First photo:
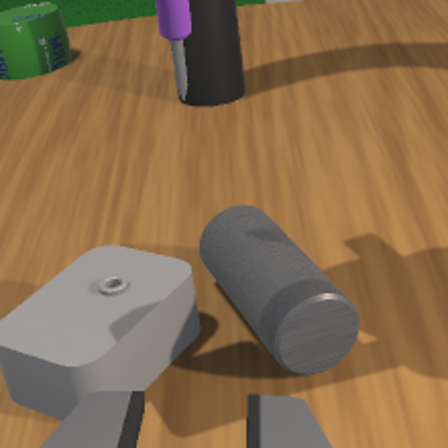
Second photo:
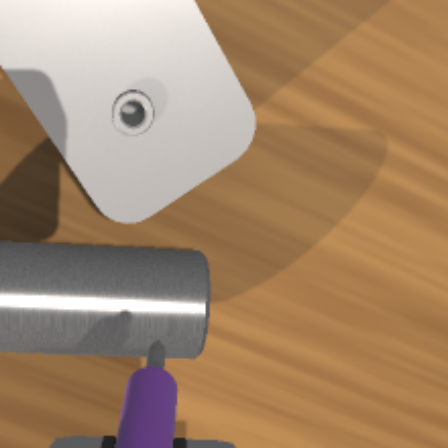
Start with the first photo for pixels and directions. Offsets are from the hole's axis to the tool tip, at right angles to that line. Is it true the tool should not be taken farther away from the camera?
Yes
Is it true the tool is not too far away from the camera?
No
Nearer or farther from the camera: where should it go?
nearer
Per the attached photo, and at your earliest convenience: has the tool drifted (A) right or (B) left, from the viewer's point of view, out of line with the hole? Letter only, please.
A
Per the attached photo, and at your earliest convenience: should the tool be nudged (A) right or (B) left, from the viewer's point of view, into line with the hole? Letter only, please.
B
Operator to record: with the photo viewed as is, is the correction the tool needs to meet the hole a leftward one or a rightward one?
Leftward
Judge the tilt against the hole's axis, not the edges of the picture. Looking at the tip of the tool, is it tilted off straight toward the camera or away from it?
Away
